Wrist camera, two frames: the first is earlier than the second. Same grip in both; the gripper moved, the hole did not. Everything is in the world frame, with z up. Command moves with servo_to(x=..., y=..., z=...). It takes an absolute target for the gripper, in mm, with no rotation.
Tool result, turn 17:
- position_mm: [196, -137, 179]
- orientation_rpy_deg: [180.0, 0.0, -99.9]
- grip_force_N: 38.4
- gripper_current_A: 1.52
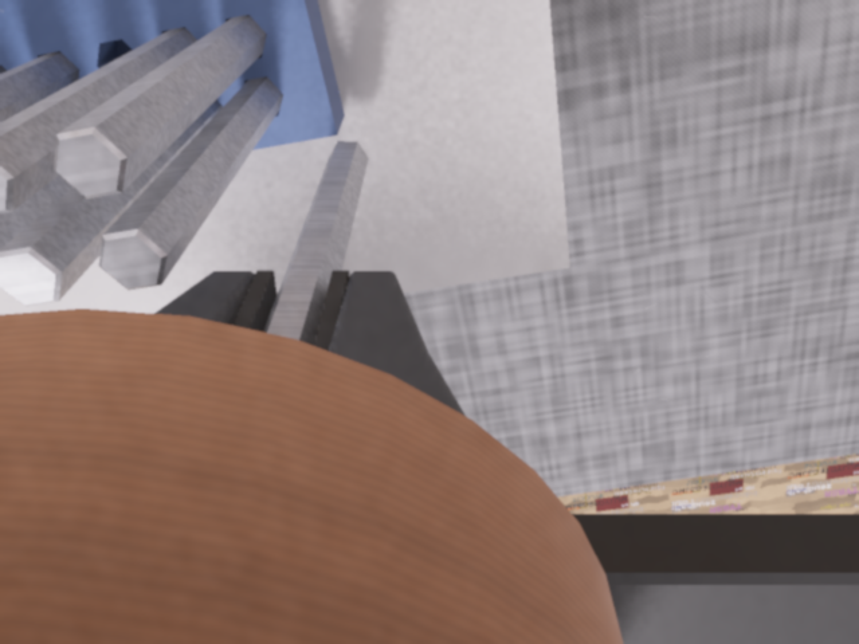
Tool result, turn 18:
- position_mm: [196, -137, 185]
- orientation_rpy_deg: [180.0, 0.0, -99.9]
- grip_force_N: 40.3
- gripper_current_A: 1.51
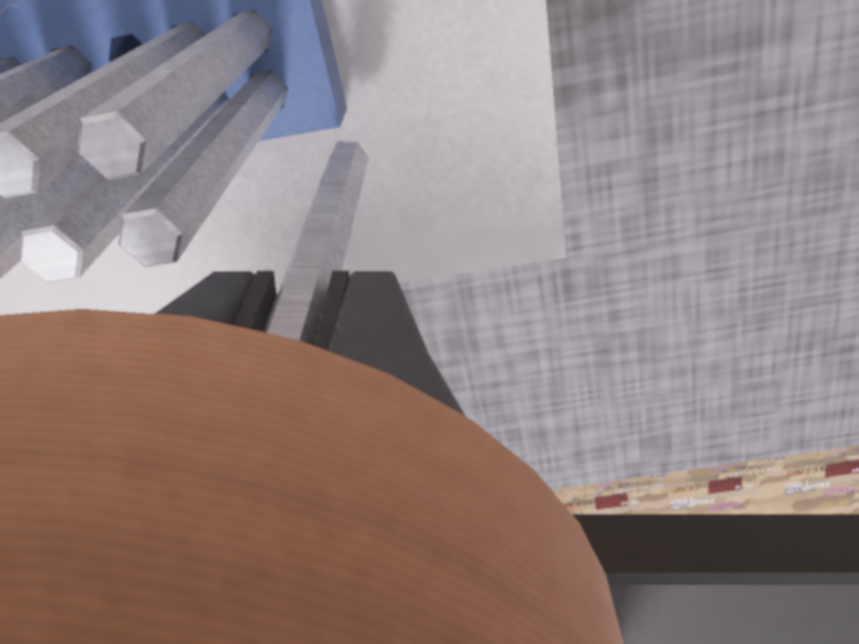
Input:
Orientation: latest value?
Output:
[180.0, 0.0, -99.9]
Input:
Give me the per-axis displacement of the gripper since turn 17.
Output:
[0, 0, 6]
